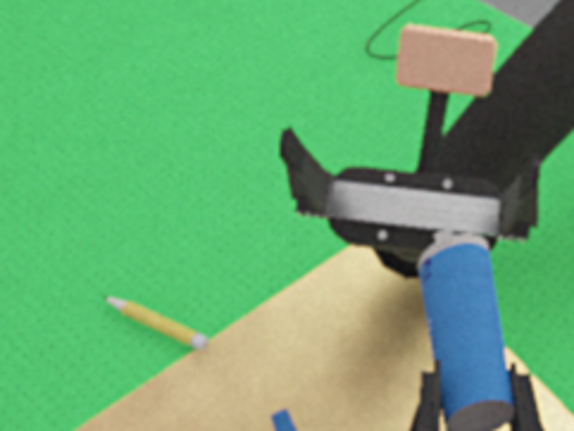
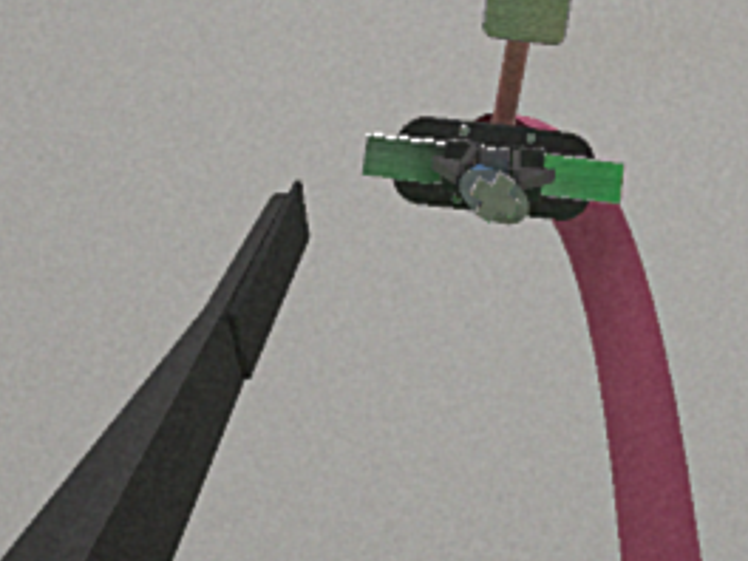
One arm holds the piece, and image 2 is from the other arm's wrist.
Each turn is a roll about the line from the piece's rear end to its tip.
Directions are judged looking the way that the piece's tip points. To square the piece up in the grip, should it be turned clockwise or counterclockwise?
clockwise

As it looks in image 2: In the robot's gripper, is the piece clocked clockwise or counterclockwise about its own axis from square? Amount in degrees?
clockwise, 25°

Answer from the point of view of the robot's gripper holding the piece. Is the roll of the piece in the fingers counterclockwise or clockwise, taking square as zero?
counterclockwise

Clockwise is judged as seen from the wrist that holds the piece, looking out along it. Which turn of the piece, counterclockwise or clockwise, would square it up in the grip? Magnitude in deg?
clockwise, 25°

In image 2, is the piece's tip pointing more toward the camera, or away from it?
toward
